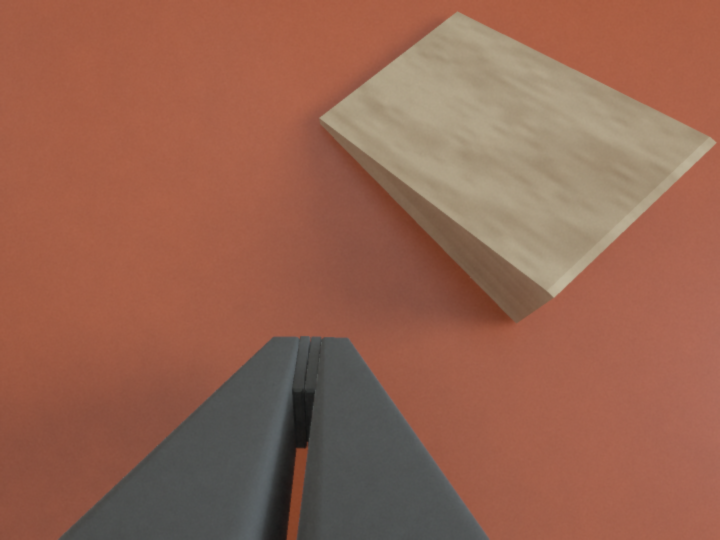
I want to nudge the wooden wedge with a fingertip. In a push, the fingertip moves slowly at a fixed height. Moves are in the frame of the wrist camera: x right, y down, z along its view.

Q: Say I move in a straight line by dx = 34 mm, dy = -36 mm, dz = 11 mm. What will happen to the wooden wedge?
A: It slides along with almost no turn.

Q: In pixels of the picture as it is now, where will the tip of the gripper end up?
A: [456, 205]

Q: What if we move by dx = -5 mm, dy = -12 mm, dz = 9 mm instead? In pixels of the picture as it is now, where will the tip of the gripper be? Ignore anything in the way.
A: [293, 307]

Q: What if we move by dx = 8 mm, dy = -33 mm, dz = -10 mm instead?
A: [346, 207]

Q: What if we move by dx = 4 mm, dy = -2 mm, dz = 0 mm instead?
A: [331, 357]

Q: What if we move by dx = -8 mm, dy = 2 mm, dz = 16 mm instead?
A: [286, 362]

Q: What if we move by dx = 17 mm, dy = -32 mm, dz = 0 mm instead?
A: [390, 218]
